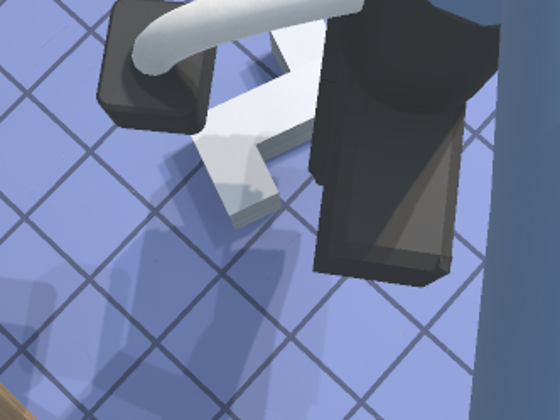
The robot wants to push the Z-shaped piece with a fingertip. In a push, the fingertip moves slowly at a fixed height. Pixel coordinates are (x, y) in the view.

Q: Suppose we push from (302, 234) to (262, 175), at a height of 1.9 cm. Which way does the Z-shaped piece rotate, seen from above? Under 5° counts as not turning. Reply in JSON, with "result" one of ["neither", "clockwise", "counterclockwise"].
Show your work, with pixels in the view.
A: In the view, it goes mostly up.
The center of mass is at (275, 118).
The push's line passes left of the center of mass.
Pushing up, left of the center of mass, turns it clockwise.
Answer: {"result": "clockwise"}
